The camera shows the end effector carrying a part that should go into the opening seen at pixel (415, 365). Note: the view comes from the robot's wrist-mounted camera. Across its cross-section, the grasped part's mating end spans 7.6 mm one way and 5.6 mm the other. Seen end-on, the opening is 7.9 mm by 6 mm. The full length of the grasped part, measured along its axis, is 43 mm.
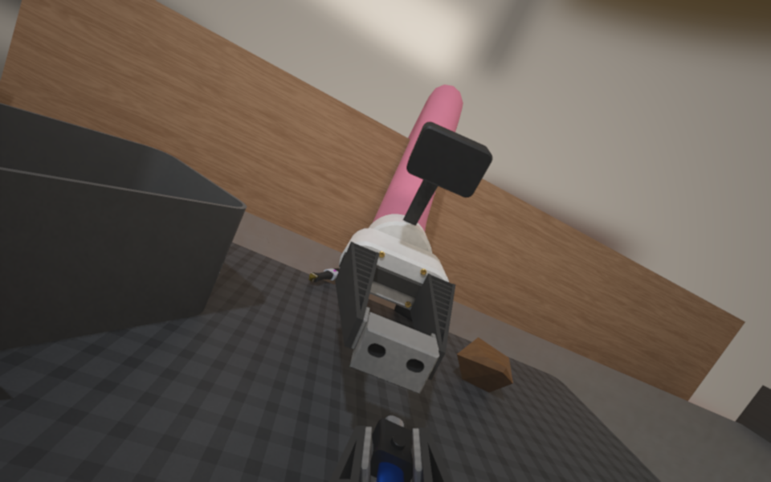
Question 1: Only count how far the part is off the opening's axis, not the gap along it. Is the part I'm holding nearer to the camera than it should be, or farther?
It's farther than it should be.

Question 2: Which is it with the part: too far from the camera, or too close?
Too far from the camera, 7.3 mm.

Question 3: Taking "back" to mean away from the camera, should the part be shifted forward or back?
forward

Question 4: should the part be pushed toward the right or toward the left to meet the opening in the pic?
toward the right

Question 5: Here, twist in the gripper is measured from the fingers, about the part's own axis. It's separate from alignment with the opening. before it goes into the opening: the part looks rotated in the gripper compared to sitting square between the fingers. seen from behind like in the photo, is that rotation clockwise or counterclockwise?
clockwise

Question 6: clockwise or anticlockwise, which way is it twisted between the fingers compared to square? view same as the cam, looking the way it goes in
clockwise

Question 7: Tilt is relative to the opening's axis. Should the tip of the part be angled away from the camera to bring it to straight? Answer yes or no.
no

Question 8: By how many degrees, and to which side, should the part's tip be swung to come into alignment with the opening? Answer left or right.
2 degrees, left

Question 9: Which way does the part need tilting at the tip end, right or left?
Left

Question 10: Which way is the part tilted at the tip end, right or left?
Right
